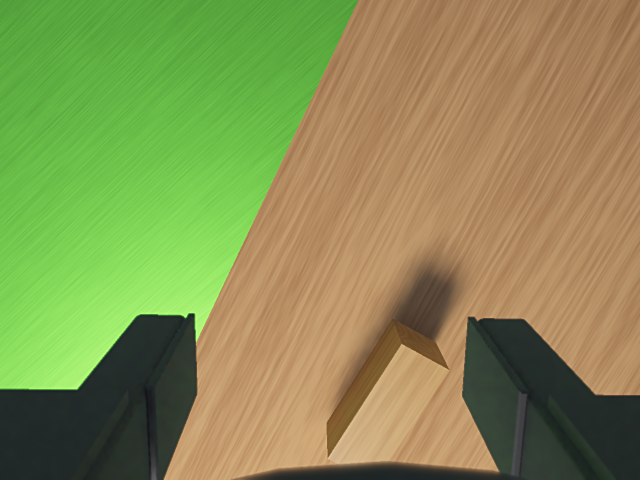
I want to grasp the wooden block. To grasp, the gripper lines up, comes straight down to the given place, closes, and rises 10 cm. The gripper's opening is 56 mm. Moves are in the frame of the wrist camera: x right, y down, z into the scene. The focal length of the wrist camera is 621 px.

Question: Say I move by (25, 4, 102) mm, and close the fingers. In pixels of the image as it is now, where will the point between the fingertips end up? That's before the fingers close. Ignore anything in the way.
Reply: (393, 314)

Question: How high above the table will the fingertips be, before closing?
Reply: 11 mm

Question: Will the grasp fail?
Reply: Yes.

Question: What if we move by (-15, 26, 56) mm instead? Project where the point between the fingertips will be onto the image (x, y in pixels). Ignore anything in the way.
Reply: (277, 406)

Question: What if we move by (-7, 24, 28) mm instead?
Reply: (300, 429)

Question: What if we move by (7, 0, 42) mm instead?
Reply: (354, 326)

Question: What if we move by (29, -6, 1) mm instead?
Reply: (466, 327)

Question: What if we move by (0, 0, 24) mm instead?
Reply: (329, 336)

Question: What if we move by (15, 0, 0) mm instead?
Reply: (401, 355)
